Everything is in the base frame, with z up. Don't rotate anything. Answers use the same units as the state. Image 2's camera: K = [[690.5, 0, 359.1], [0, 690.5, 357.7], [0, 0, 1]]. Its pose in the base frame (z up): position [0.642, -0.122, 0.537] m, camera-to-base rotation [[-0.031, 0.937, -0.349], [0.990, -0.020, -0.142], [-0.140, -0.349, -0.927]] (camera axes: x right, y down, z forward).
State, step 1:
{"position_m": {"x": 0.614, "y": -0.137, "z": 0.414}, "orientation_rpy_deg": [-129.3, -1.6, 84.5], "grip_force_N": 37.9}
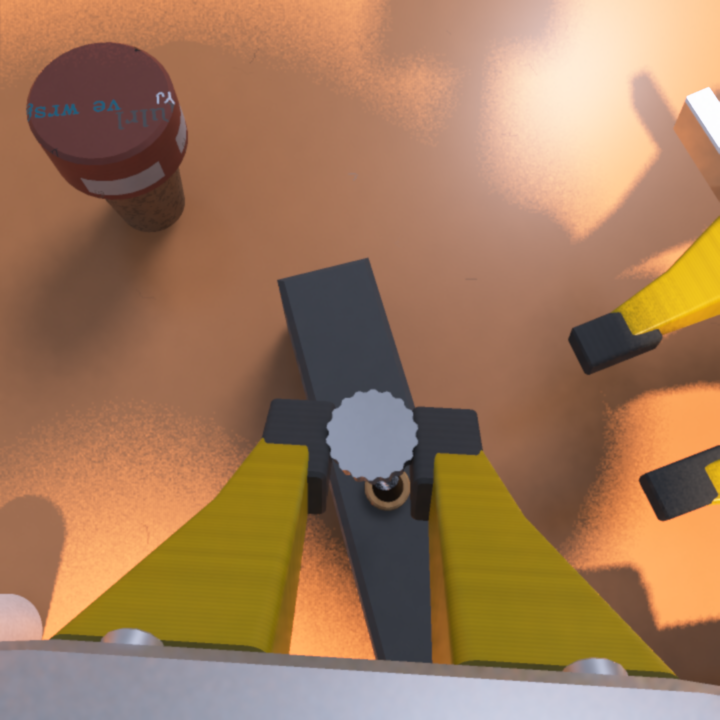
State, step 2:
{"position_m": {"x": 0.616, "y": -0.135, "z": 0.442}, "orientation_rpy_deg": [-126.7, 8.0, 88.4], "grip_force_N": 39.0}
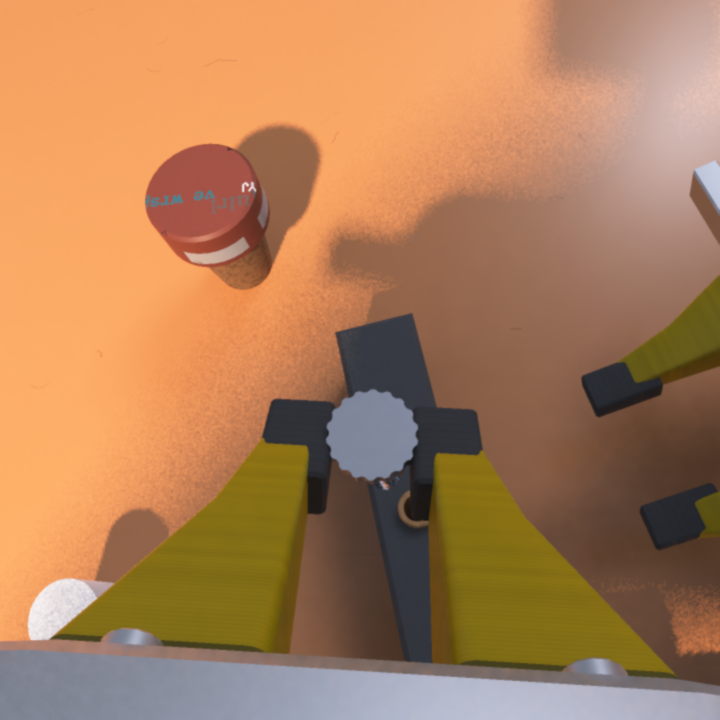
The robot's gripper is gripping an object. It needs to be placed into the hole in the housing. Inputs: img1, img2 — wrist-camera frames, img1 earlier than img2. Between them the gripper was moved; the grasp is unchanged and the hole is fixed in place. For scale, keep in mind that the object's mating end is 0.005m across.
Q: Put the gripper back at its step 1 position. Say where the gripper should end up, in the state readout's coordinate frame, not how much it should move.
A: {"x": 0.614, "y": -0.137, "z": 0.414}
